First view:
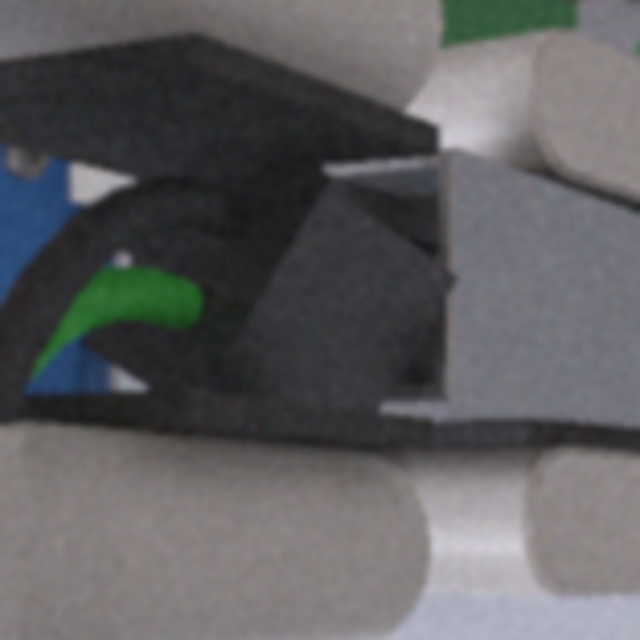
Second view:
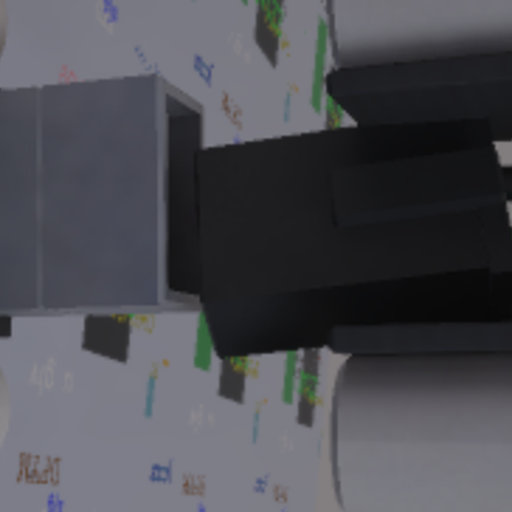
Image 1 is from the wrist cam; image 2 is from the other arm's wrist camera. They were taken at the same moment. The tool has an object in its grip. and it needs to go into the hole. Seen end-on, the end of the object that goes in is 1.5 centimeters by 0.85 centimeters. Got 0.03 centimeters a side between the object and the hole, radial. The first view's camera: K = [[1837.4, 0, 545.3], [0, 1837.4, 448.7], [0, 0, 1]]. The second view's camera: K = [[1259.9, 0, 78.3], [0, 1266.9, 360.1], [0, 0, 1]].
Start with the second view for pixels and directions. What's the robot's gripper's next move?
Tilt the object's tail end 5° down in the image and 11° closer to the camera, pivoting on its tip. Twist it 29° counterclockwise, as seen from its tail end. Move the object 4.6 mm up in the image and 1.3 mm farther from the camera. Then slide it straight in.
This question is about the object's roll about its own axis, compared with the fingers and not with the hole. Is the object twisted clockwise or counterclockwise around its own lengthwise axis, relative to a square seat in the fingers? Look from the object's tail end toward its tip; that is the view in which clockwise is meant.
Clockwise
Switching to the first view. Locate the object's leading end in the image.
(359, 341)
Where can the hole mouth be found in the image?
(383, 277)
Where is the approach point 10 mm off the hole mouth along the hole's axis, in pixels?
(301, 258)
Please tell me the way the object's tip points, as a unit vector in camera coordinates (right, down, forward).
[0.30, 0.15, 0.94]
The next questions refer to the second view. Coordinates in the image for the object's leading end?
(204, 254)
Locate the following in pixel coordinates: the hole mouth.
(184, 198)
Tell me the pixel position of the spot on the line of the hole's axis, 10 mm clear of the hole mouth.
(304, 190)
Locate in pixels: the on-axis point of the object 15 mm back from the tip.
(391, 229)
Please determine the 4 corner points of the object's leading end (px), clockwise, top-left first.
(192, 149), (208, 212), (216, 359), (199, 302)
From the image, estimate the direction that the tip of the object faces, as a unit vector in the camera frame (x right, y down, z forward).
[-0.97, 0.11, 0.21]
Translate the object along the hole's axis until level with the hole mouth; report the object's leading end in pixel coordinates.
(182, 255)
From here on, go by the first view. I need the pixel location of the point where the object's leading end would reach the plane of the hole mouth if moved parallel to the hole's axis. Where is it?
(374, 343)
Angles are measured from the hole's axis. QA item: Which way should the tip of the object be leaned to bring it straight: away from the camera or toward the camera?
The tip should be leaned 9° toward the camera.
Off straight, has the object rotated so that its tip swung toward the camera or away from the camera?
Away from the camera
